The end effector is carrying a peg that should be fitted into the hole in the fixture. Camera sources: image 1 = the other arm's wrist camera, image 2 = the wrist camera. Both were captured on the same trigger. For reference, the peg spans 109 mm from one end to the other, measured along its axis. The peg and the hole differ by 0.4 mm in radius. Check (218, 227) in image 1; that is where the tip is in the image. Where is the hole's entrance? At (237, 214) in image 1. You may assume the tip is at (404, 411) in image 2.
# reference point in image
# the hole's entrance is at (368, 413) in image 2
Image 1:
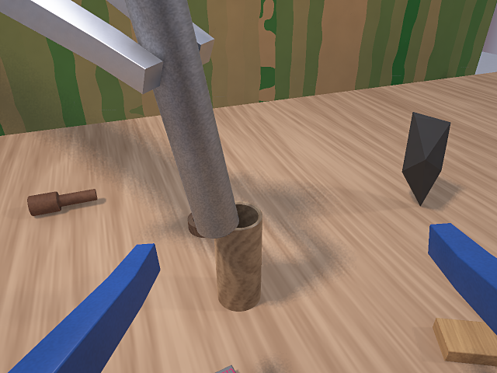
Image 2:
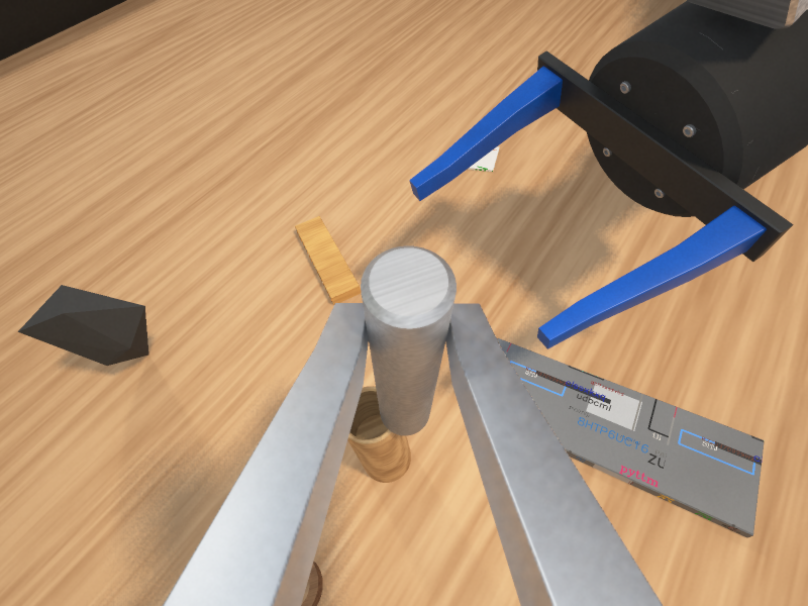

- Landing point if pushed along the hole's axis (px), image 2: (405, 412)
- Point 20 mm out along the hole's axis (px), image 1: (237, 182)
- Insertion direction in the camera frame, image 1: [0.00, 0.86, 0.52]
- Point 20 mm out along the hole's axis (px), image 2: (360, 394)
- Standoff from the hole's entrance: 1.7 mm

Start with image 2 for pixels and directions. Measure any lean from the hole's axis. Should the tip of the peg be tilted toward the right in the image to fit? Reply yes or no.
yes

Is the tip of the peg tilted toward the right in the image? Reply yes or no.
no
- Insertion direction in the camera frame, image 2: [0.11, 0.59, 0.80]

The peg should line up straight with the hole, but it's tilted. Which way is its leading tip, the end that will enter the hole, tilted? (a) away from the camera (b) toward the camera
a
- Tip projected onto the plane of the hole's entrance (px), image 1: (219, 229)
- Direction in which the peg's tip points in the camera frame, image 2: [0.00, 0.48, 0.88]
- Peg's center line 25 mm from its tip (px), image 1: (207, 185)
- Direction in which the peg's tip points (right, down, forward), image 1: [0.17, 0.84, 0.52]
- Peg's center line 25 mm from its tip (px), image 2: (405, 394)

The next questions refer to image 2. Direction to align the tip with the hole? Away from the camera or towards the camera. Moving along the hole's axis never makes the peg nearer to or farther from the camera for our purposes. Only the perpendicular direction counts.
Away

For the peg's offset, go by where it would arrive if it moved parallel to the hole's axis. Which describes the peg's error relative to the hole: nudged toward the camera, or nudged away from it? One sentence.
It's nudged toward the camera.

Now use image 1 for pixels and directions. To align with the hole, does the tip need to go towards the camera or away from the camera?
Away
